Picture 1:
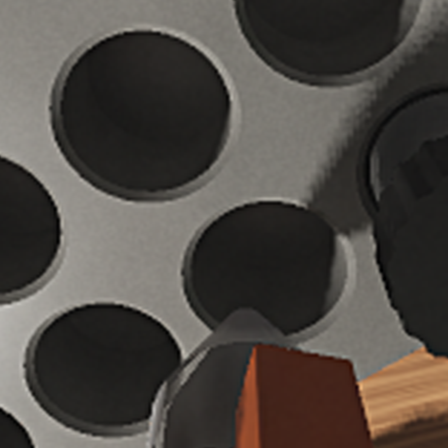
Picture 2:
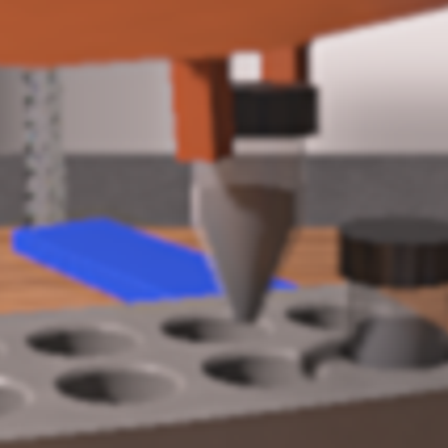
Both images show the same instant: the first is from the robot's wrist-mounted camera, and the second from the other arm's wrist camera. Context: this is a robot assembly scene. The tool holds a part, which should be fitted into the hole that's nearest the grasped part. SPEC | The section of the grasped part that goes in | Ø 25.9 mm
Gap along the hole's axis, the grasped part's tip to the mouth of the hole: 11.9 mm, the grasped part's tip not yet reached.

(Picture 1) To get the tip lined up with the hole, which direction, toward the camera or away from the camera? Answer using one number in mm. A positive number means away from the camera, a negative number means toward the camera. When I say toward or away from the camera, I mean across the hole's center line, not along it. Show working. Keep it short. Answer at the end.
Picture 1: tip at (245, 325), hole at (269, 276)
Picture 2: tip at (245, 321), hole at (264, 367)
Let g be the gap along the axis, d the offset away from picture 1's camera, and s the offset to the right in picture 1
s ≈ -4.4 mm
In picture 1 it looks 7.7 mm out along the axis: 0.53 g + 0.85 d + 0.03 s = 7.7
In picture 2 it looks 11.0 mm out along the axis: 0.95 g - 0.31 d - 0.06 s = 11.0
Solving: g = 11.9 mm, d = 1.8 mm
=> -1.8
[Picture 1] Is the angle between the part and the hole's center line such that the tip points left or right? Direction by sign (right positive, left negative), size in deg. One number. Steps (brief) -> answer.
Tip at (245, 325)
10 mm back along its center line: (246, 363)
If it were straight, that would be at (245, 365)
The difference has a component of 1.1 px right
At about 6.69 px/mm, that's 1.1 / 6.69 = 0.2 mm
Its rear end leans asin(0.2 / 10) = 1° that way, so its tip points left
=> -1
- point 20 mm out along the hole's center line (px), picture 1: (273, 346)
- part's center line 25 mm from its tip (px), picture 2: (248, 217)
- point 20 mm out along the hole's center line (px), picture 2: (265, 287)
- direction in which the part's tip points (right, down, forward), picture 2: [-0.01, 0.99, 0.17]
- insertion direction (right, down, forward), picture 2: [0.02, 0.98, 0.20]
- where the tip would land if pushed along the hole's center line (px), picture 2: (244, 368)
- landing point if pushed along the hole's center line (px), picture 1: (244, 285)
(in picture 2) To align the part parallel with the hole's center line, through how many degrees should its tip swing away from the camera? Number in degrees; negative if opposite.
2
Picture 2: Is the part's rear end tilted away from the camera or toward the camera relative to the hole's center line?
away
